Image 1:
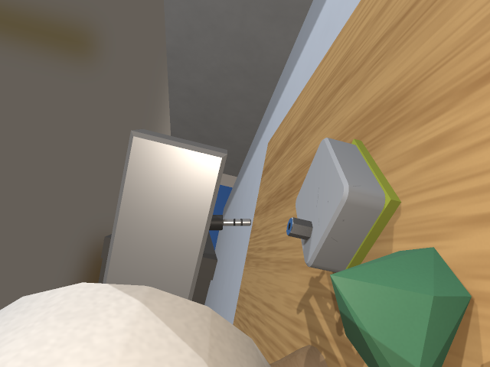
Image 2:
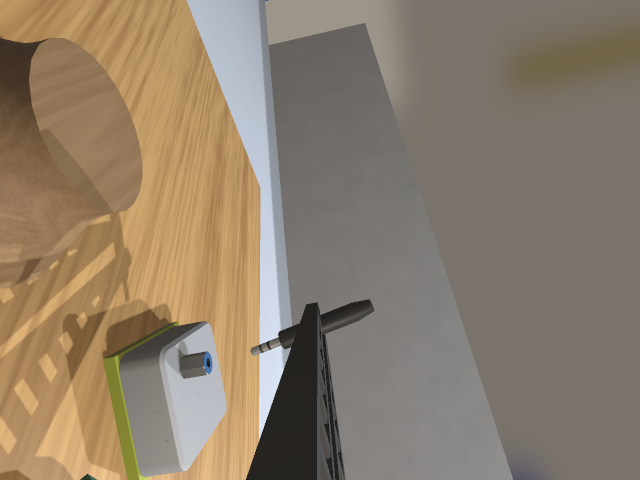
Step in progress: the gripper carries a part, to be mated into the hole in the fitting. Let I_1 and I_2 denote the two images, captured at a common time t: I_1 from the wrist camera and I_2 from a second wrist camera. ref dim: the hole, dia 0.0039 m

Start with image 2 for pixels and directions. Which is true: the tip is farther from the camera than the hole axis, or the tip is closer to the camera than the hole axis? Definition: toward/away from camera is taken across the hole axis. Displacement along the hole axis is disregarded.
Closer
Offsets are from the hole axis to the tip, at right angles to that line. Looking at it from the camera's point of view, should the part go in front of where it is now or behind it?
behind
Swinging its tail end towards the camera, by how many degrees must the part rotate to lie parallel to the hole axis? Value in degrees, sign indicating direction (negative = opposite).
-8
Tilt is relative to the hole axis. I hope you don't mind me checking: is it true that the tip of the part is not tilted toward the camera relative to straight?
Yes
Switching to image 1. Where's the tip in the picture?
(250, 222)
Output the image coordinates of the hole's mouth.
(289, 226)
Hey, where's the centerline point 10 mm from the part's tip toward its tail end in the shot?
(230, 222)
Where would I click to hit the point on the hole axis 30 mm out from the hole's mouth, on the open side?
(231, 213)
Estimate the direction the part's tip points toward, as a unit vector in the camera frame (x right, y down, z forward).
[1.00, 0.00, 0.06]
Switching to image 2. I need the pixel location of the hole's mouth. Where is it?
(208, 362)
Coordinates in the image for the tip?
(252, 352)
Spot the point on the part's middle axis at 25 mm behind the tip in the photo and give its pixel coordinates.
(307, 330)
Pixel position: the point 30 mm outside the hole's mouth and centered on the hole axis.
(278, 350)
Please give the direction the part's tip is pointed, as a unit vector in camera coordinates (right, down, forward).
[-0.91, 0.39, 0.17]
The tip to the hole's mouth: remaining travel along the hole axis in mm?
20 mm
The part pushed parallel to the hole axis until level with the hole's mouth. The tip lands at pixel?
(206, 360)
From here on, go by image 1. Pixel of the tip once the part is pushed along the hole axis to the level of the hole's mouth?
(288, 230)
